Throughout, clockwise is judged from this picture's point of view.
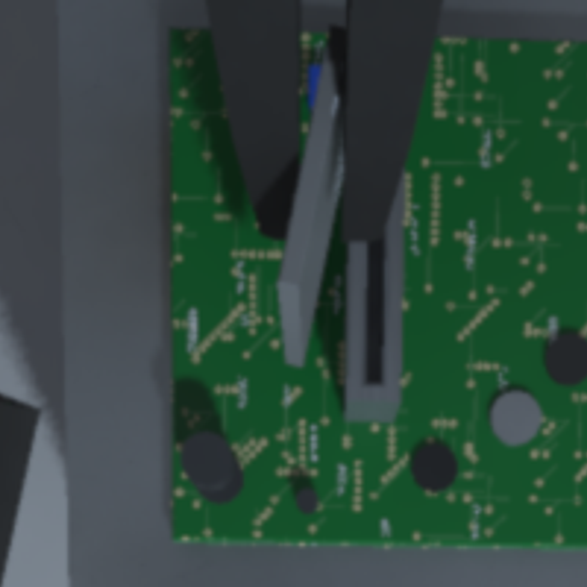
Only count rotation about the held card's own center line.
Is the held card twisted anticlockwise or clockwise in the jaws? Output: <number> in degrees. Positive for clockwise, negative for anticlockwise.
12
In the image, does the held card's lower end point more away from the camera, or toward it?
Away
